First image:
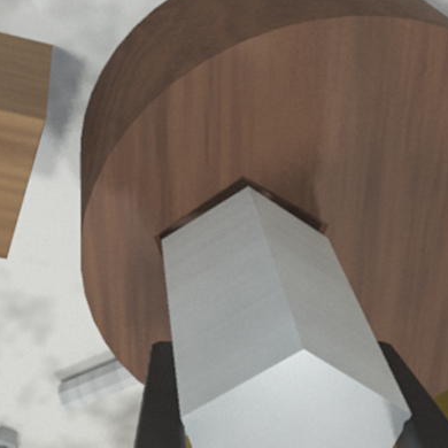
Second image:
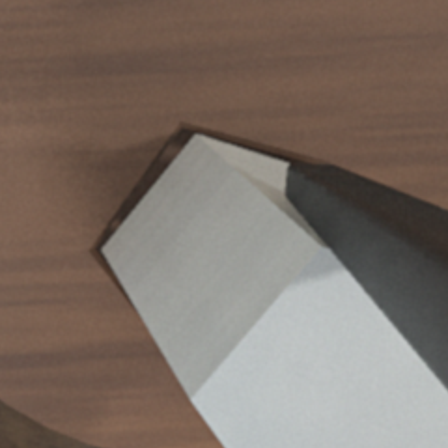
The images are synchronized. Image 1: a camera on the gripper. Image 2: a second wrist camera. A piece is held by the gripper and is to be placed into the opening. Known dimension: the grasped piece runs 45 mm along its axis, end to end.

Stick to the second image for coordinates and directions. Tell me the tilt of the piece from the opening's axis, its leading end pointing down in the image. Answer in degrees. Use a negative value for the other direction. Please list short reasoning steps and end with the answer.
Leading end at (227, 249)
30 mm back along its center line: (307, 340)
If it were straight, that would be at (316, 329)
The difference has a component of 10.2 px down in the image
At about 7.82 px/mm, that's 10.2 / 7.82 = 1.3 mm
Its tail end leans asin(1.3 / 30) = 2° that way, so its leading end points up in the image
Answer: -2
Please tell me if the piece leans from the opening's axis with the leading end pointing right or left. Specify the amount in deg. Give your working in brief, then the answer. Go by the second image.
Leading end at (227, 249)
30 mm back along its center line: (307, 340)
If it were straight, that would be at (316, 329)
The difference has a component of 8.2 px left
At about 8.1 px/mm, that's 8.2 / 8.1 = 1.0 mm
Its tail end leans asin(1.0 / 30) = 2° that way, so its leading end points right
Answer: 2° right
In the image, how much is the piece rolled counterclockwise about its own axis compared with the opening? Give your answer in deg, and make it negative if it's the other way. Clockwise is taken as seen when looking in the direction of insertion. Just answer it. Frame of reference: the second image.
-2
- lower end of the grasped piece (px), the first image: (243, 261)
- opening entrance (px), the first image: (240, 254)
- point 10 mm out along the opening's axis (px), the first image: (251, 285)
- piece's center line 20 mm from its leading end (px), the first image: (261, 329)
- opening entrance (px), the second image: (221, 243)
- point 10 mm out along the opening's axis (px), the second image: (246, 266)
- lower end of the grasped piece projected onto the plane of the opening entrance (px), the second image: (221, 244)
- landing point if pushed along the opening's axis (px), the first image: (240, 254)
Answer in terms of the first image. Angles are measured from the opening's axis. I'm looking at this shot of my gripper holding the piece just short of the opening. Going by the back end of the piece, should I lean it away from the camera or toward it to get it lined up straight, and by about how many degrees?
Away from the camera, 3°
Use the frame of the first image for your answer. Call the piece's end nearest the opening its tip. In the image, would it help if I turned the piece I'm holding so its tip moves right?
No
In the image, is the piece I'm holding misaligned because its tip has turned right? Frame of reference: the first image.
Yes
